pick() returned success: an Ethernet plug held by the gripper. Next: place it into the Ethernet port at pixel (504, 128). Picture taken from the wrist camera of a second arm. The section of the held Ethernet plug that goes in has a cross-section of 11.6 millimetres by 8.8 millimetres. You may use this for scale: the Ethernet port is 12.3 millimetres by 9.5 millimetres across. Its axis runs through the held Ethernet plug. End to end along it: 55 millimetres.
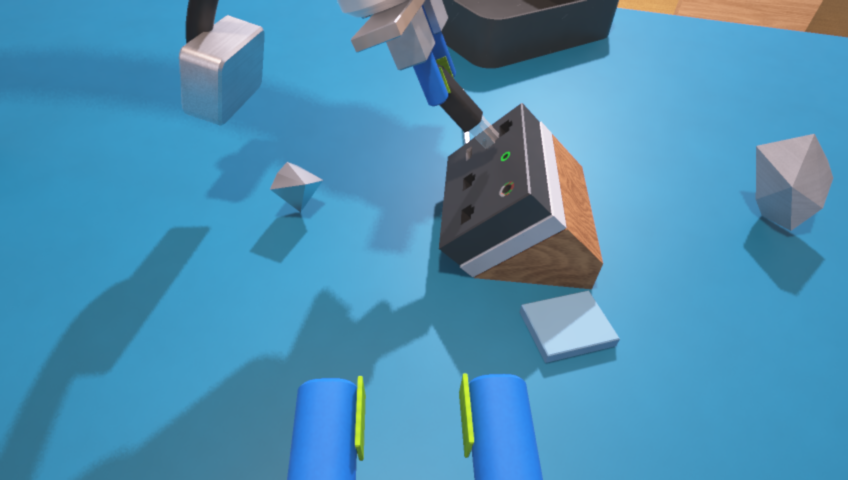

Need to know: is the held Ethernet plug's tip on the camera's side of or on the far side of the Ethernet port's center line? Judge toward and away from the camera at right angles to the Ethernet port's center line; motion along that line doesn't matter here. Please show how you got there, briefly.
Leading end at [491, 141], Ethernet port at [504, 128]
Gap along the axis ≈ 7.9 mm
Pushed straight in, it lands at [500, 150]
Its miss has a component of 12.5 px towards the camera
Scale that way ≈ 0.76 px/mm
Offset = 12.5 / 0.76 = 16.4 mm
=> camera's side
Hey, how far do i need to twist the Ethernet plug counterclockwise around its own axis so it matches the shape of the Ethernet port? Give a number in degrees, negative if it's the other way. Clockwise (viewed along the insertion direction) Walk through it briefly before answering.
Across its leading end, its midline runs from [485, 145] to [497, 137]
Matched to the Ethernet port, that would run from [485, 145] to [497, 137]
So it's rolled about 0°
=> 0
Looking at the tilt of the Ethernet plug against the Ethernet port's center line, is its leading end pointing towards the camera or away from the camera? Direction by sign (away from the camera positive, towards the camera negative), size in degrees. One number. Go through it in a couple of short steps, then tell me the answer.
Leading end at [491, 141]
30 mm back along its center line: [456, 103]
If it were straight, that would be at [456, 106]
The difference has a component of 2.4 px away from the camera
At about 0.64 px/mm, that's 2.4 / 0.64 = 3.8 mm
Its tail end leans asin(3.8 / 30) = 7° that way, so its leading end points towards the camera
=> -7
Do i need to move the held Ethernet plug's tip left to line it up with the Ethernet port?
no
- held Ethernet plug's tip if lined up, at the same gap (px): [496, 119]
